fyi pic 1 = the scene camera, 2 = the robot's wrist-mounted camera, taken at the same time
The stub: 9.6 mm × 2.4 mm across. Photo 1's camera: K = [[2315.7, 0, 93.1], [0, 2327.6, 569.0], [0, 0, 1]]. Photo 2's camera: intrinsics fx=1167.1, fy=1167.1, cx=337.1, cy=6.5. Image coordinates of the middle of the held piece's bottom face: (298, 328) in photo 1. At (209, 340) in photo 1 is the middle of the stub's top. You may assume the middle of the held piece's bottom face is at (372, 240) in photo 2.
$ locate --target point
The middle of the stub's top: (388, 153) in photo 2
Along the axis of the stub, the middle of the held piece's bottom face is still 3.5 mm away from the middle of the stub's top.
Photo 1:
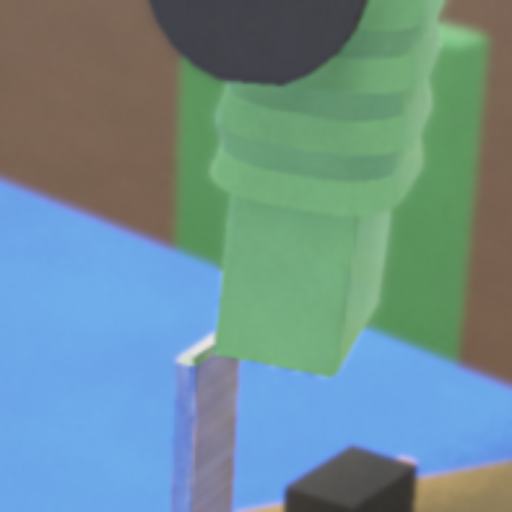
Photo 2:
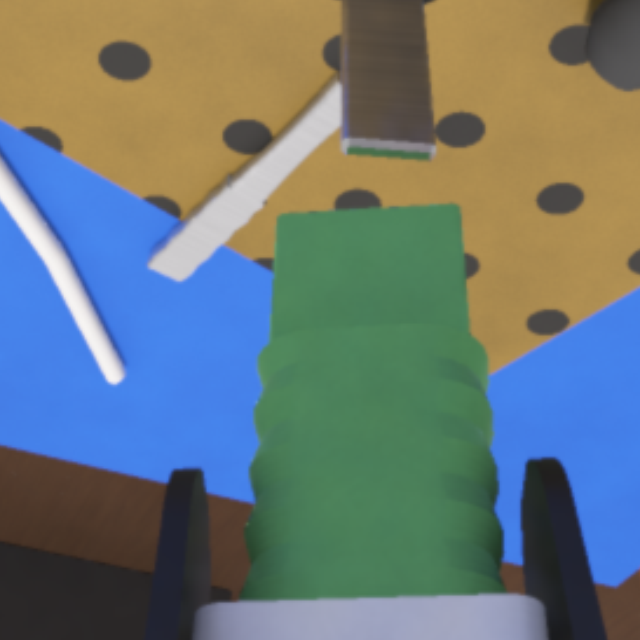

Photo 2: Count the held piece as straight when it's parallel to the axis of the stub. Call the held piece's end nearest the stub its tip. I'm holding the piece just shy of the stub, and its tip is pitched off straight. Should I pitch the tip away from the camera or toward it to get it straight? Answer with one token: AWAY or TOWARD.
AWAY

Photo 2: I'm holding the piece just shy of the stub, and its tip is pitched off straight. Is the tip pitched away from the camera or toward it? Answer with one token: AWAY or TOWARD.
TOWARD

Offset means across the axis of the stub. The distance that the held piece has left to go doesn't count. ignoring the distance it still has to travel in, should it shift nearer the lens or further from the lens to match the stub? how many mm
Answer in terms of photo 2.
nearer the lens, 9 mm

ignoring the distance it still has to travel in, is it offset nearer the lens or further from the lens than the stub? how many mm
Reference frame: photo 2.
further from the lens, 9 mm
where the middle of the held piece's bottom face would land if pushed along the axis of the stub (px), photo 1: (295, 364)

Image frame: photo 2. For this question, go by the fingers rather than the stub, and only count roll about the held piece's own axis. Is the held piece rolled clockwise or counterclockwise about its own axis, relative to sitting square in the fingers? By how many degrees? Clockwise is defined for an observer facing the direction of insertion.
5.7° counterclockwise
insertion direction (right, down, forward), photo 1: [-0.01, 0.88, 0.47]
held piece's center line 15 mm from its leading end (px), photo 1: (317, 170)
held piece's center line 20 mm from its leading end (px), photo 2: (374, 423)
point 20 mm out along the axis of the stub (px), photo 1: (217, 130)

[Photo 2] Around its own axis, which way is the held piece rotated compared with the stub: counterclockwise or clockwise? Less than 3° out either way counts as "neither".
counterclockwise

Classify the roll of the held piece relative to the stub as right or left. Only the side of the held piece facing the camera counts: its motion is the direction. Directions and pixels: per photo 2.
left
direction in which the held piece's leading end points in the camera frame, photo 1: [-0.07, 0.86, 0.50]
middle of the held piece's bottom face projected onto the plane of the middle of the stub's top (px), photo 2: (371, 214)

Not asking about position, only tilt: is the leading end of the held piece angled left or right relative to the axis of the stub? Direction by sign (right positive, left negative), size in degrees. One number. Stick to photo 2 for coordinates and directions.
0.8

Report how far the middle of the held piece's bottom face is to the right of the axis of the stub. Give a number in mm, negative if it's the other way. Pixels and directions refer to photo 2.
-2

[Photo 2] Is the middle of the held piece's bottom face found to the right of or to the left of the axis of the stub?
left

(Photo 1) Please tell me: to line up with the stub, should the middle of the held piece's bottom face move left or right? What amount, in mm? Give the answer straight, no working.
8 mm left

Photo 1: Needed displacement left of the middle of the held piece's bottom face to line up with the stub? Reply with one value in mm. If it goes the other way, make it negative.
8
